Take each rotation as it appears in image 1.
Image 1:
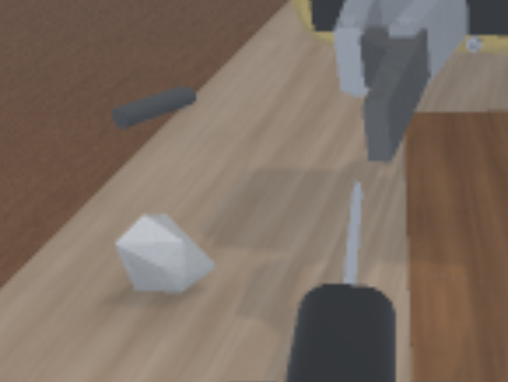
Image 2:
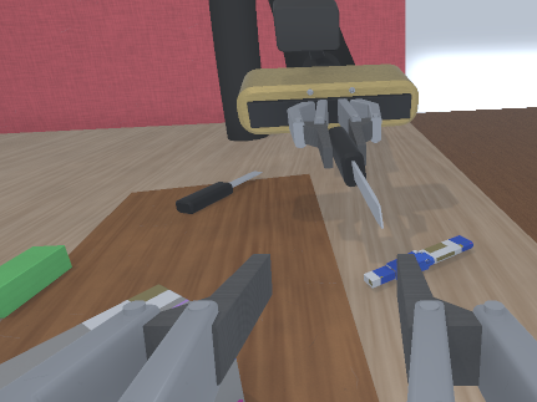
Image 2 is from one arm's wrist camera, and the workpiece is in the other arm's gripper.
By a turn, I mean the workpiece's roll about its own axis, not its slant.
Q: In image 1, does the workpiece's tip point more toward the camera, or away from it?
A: Away
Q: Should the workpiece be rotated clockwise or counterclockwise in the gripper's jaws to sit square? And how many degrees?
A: Counterclockwise, 7 deg
